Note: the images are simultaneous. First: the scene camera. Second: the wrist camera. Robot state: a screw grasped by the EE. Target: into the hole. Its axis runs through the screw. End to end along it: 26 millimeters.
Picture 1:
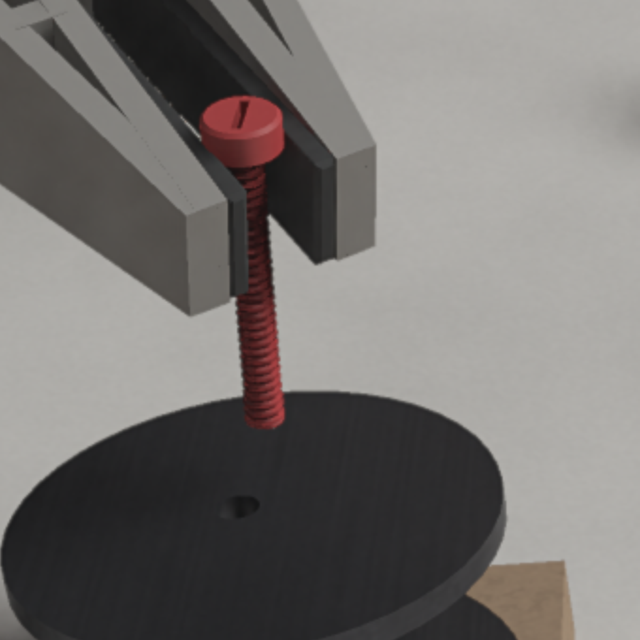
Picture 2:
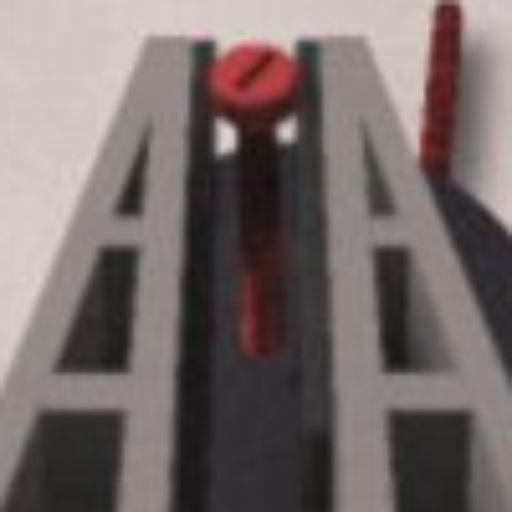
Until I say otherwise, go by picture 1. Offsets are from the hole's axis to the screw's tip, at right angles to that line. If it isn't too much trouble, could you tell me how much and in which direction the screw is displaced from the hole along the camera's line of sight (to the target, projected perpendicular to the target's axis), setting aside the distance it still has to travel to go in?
1.8 mm away from the camera

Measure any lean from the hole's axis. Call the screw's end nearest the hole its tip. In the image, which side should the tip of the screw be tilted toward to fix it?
Right

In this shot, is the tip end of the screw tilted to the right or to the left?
It's tilted to the left.

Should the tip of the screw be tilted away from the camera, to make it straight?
No

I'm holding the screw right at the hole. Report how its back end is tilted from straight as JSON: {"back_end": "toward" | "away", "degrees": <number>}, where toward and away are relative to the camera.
{"back_end": "toward", "degrees": 7}

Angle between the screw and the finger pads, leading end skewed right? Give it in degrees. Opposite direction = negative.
-2
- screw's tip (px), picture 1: [264, 419]
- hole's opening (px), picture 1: [237, 507]
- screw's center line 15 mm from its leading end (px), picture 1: [250, 246]
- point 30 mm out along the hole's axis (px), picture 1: [171, 137]
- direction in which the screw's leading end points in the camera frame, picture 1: [0.08, 0.84, 0.54]
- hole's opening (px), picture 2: [314, 382]
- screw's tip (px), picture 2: [265, 342]
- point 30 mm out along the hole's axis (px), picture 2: [316, 128]
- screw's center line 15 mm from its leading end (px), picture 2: [259, 189]
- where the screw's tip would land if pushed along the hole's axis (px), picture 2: [265, 387]
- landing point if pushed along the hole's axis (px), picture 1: [276, 488]

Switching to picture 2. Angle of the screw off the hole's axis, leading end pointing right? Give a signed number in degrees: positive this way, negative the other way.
1

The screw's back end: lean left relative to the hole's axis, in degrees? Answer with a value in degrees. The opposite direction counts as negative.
1

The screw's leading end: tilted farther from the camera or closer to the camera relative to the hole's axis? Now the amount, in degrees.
8° closer

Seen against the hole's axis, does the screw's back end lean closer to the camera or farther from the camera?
farther
